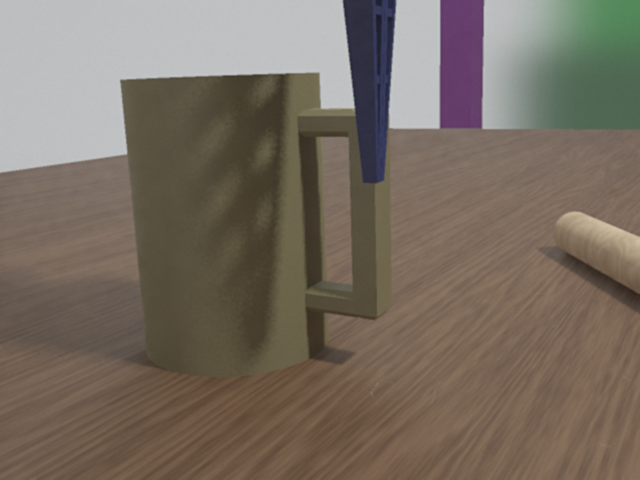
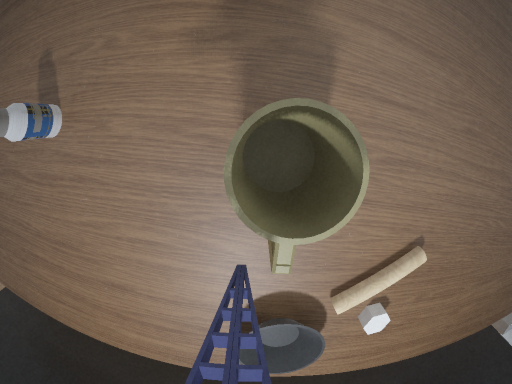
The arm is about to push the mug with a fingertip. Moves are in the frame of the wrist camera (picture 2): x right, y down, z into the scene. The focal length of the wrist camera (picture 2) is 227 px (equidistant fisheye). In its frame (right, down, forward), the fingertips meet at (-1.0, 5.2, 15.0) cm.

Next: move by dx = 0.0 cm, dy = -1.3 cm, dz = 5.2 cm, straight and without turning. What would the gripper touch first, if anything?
Nothing

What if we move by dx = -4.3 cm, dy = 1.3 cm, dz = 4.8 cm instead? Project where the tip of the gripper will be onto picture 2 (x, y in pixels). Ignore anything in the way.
(199, 262)

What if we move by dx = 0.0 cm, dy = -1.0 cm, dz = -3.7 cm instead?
(237, 272)

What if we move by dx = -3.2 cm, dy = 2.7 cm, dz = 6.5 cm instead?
(214, 270)

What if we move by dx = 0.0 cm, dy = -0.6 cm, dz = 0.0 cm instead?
(241, 259)
